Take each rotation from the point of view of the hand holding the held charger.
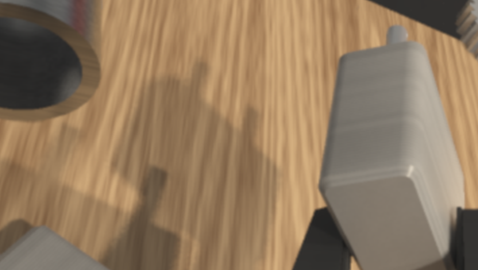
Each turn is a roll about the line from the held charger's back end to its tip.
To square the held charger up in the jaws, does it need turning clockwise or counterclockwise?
clockwise
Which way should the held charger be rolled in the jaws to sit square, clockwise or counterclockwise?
clockwise
